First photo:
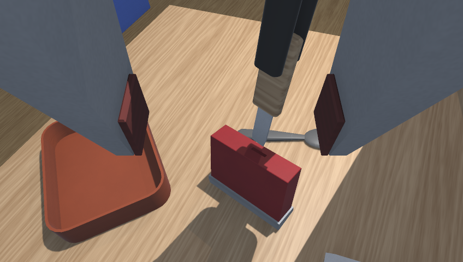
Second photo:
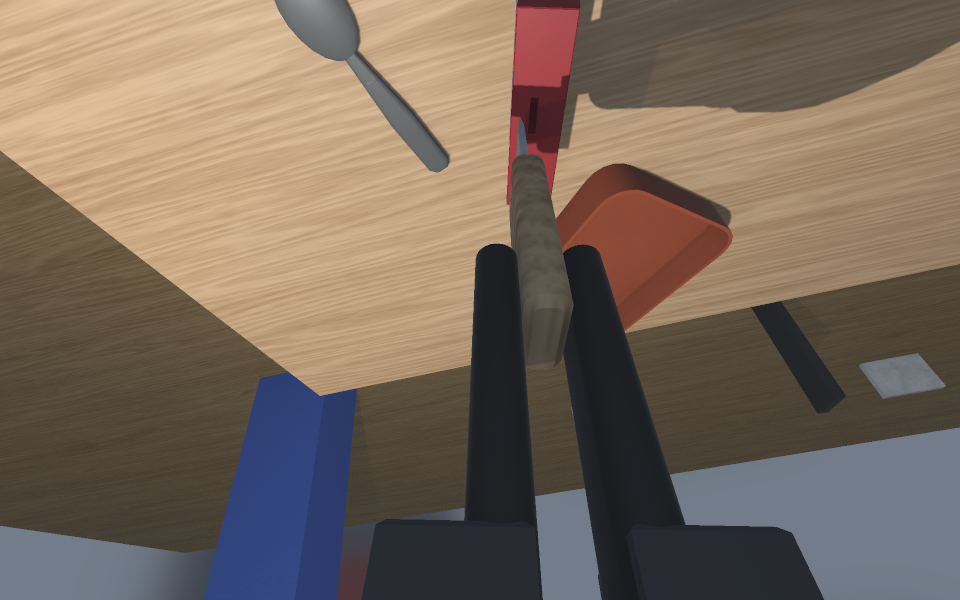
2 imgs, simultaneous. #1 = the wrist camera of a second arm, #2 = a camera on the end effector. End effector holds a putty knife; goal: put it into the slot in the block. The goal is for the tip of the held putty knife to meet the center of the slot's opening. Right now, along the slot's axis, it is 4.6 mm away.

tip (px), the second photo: (519, 133)
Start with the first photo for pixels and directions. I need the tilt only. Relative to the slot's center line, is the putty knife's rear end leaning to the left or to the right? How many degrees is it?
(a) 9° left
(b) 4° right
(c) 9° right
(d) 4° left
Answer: b
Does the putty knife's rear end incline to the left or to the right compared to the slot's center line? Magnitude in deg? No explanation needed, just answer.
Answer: 4° right
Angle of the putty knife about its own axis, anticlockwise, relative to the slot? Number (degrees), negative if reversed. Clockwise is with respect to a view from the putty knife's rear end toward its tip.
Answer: 0
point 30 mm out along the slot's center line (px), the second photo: (529, 158)
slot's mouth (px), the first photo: (258, 152)
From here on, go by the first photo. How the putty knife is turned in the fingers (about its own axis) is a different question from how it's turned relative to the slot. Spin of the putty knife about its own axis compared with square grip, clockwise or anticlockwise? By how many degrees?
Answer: 0°
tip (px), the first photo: (257, 142)
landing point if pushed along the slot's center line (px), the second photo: (519, 128)
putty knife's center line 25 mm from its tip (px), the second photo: (522, 161)
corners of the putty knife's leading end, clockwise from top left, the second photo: (518, 118), (521, 118), (519, 148), (516, 148)
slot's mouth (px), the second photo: (533, 116)
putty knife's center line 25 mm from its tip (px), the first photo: (262, 124)
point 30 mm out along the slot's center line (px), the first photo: (262, 125)
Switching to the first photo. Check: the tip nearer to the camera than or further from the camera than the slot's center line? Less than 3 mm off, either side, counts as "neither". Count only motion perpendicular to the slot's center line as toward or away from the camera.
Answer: further
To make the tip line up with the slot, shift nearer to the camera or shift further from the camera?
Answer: nearer
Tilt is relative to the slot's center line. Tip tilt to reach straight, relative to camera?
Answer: 9° toward the camera.
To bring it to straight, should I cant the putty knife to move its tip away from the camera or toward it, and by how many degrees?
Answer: Tip toward the camera, 9°
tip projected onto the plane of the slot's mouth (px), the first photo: (257, 146)
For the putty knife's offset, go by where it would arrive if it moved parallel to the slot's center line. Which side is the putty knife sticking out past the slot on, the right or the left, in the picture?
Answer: left
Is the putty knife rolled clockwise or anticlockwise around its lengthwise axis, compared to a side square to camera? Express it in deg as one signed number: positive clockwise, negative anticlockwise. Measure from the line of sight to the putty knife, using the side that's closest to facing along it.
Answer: 26
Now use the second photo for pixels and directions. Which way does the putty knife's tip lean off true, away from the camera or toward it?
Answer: Away
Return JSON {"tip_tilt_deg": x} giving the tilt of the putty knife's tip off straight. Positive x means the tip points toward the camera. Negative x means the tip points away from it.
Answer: {"tip_tilt_deg": -9}
